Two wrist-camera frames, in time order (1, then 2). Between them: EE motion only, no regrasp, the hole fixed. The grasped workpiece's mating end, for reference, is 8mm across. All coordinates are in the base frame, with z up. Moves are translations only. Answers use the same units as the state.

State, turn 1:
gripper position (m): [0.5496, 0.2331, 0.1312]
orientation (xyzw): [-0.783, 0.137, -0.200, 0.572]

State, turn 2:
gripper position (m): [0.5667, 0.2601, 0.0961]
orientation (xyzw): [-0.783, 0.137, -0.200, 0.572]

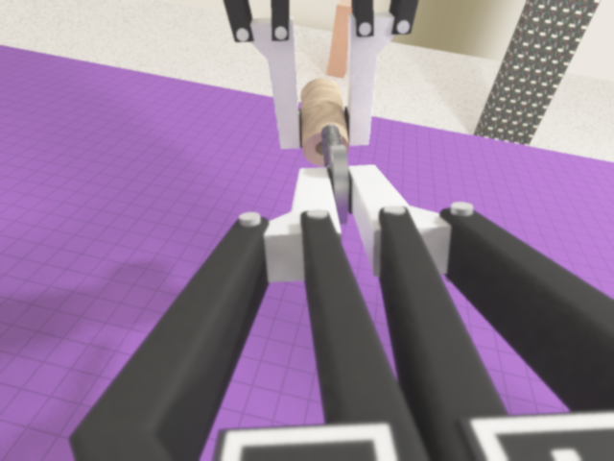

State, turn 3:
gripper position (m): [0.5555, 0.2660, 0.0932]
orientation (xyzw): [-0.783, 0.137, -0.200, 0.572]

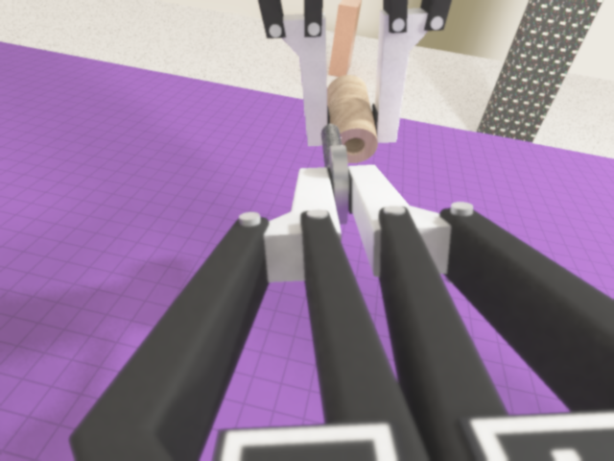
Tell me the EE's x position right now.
0.5555
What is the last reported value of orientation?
[-0.783, 0.137, -0.200, 0.572]
